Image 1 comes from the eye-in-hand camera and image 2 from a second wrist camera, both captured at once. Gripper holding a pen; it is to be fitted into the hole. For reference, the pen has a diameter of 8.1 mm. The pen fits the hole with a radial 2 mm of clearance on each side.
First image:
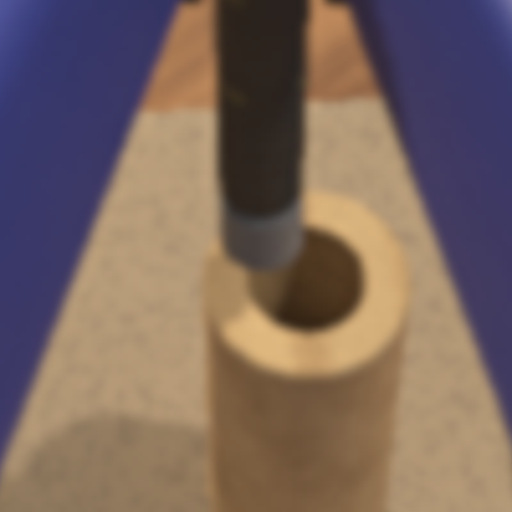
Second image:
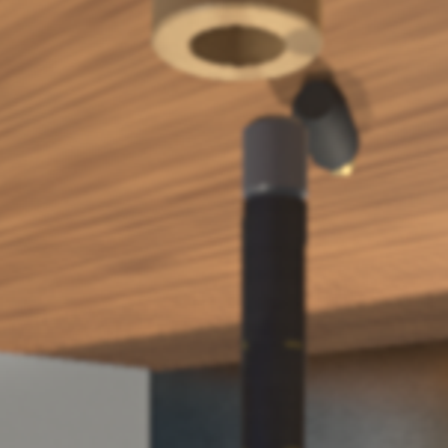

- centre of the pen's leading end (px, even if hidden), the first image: (260, 239)
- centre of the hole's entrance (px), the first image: (306, 278)
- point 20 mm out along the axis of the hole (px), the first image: (311, 158)
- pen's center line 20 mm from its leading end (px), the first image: (261, 111)
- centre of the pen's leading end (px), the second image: (275, 123)
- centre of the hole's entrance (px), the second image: (237, 47)
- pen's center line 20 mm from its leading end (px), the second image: (274, 293)
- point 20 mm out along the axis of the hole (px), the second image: (236, 217)
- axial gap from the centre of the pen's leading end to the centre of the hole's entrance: 9.5 mm
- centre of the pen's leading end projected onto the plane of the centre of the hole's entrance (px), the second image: (275, 40)
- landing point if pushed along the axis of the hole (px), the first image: (259, 294)
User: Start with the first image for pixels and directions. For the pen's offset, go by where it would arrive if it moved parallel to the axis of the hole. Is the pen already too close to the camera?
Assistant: Yes
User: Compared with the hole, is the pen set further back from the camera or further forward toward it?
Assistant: Further forward
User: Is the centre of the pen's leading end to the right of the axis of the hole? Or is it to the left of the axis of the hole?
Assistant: left
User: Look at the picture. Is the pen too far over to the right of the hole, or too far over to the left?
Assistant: left
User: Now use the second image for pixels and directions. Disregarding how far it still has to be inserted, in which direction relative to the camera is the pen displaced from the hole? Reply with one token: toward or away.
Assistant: toward
